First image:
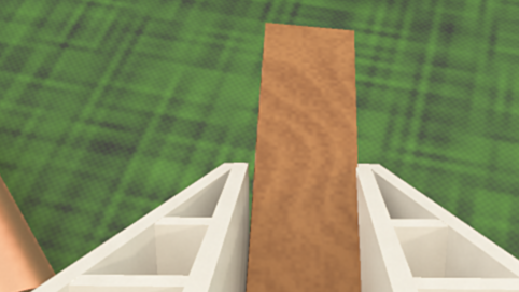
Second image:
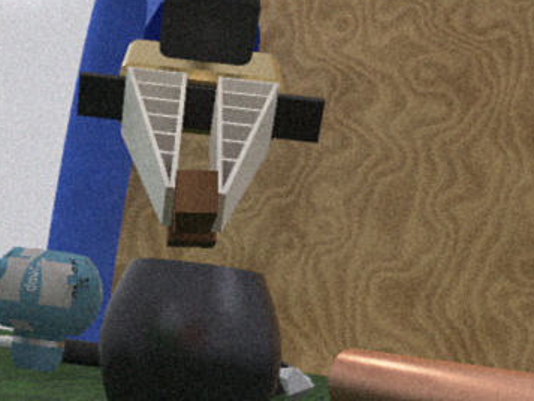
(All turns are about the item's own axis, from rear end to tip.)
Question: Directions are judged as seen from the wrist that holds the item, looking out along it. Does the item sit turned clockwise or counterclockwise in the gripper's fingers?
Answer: clockwise
